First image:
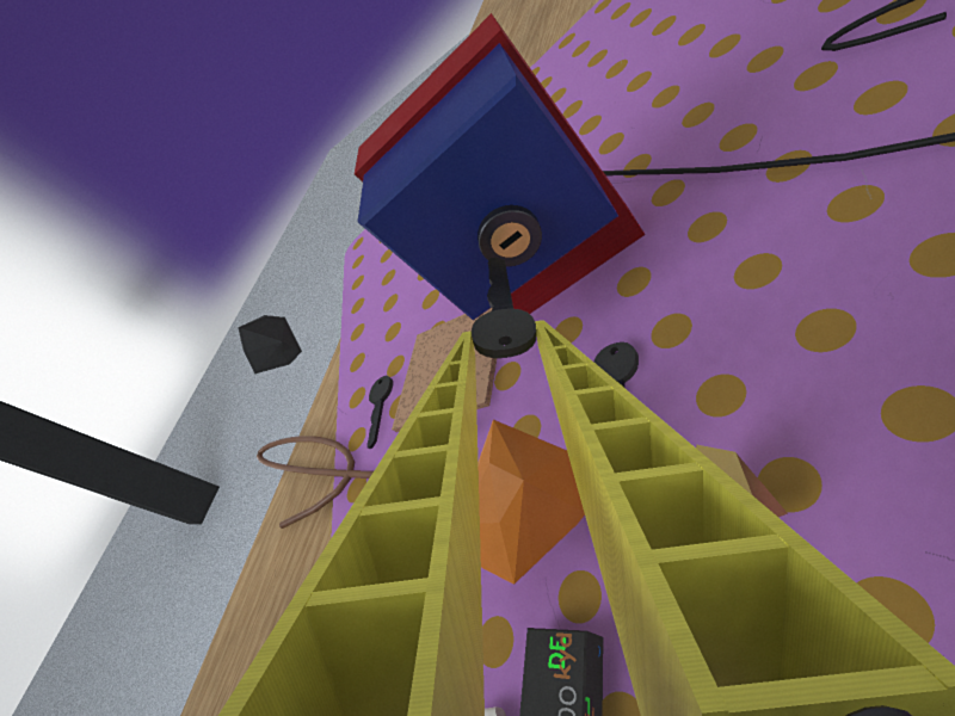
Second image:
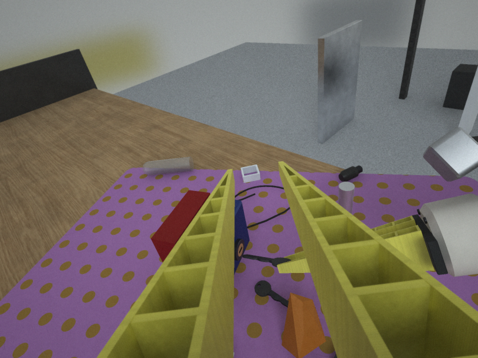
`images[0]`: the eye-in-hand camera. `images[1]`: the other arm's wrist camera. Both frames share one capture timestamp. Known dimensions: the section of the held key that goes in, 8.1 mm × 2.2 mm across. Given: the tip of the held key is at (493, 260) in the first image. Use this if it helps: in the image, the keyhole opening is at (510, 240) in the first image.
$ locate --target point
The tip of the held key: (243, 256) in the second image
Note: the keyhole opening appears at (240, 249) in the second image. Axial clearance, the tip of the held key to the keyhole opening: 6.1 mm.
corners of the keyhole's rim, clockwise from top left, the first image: (498, 245), (517, 230), (522, 235), (503, 250)
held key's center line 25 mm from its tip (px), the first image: (499, 300)
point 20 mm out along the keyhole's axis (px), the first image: (519, 271)
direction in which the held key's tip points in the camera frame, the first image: [-0.05, -0.65, 0.75]
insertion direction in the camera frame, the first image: [-0.10, -0.69, 0.72]
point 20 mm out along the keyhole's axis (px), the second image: (258, 253)
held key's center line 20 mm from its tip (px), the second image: (261, 259)
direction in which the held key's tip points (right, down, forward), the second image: [-0.91, -0.05, 0.41]
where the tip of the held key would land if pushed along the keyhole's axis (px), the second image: (237, 254)
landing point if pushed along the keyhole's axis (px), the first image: (491, 251)
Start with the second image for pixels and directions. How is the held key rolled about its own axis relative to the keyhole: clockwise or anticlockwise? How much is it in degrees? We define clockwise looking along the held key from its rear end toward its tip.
32° clockwise
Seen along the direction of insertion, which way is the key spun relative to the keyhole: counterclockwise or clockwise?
It's spun clockwise.
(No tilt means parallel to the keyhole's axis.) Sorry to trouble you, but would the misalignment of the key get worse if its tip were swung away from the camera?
Yes
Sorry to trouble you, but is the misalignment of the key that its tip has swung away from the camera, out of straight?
Yes
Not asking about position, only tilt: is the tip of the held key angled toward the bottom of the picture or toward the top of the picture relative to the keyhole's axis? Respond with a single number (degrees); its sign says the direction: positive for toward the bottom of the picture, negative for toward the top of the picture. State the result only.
+2
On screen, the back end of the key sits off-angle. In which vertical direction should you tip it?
Down
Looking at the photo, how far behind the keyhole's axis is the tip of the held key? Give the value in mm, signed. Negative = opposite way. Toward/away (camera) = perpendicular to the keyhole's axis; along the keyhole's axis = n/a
-5.8
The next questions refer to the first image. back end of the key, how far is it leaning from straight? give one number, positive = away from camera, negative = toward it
-3°
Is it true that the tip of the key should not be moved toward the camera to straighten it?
No
